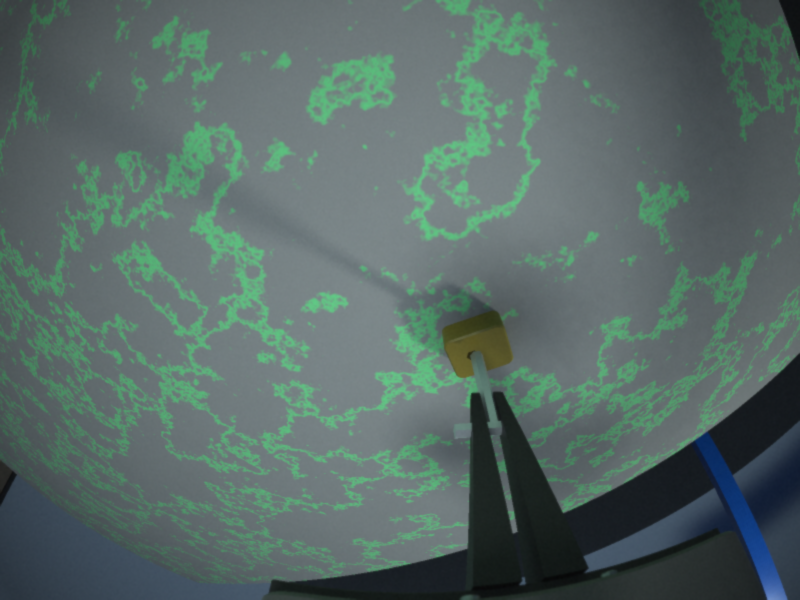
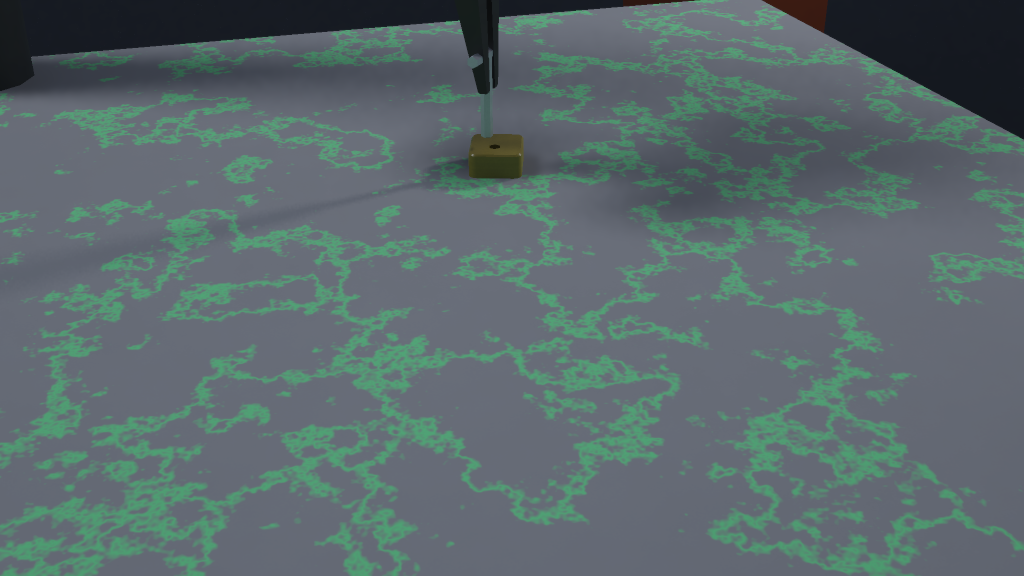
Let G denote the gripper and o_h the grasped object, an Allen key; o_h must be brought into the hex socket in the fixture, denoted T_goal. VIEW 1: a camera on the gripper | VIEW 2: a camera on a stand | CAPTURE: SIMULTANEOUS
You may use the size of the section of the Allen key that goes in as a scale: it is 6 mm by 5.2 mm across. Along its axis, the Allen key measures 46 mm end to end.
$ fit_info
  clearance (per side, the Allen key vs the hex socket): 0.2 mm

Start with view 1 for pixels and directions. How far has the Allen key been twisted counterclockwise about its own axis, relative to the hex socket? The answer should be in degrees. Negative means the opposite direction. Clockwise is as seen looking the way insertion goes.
-21
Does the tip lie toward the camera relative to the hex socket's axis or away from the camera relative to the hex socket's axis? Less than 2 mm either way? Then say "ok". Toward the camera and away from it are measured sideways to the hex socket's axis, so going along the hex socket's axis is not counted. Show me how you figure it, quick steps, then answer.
View 1: tip at [476, 354], hex socket at [472, 355]
View 2: tip at [487, 136], hex socket at [494, 146]
Let g be the gap along the axis, d the offset away from view 1's camera, and s the offset to the right in view 1
s ≈ 1.7 mm
In view 1 it looks 0.2 mm out along the axis: 0.68 g + 0.73 d - 0.01 s = 0.2
In view 2 it looks 5.2 mm out along the axis: 0.93 g - 0.06 d + 0.36 s = 5.2
Solving: g = 4.7 mm, d = -4.1 mm
Answer: Toward
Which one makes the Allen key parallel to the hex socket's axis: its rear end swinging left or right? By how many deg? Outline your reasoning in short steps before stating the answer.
Tip at [476, 354]
30 mm back along its center line: [487, 403]
If it were straight, that would be at [487, 403]
The difference has a component of 0.0 px right
At about 2.48 px/mm, that's 0.0 / 2.48 = 0.0 mm
Its rear end leans asin(0.0 / 30) = 0° that way
Answer: 0°
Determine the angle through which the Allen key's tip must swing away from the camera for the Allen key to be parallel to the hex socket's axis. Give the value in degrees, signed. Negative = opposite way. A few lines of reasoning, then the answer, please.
Tip at [476, 354]
30 mm back along its center line: [487, 403]
If it were straight, that would be at [487, 403]
The difference has a component of 0.0 px away from the camera
At about 1.54 px/mm, that's 0.0 / 1.54 = 0.0 mm
Its rear end leans asin(0.0 / 30) = 0° that way
Answer: 0
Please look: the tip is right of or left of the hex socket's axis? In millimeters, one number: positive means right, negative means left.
+1.7
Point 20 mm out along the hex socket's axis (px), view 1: [479, 385]
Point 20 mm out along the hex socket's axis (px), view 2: [494, 109]
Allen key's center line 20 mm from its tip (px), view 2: [486, 98]
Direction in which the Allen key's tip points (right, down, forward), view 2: [0.00, 0.88, 0.47]
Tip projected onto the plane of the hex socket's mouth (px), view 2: [487, 145]
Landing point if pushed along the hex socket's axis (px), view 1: [474, 348]
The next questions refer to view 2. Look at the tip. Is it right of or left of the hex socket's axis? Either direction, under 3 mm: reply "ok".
Left
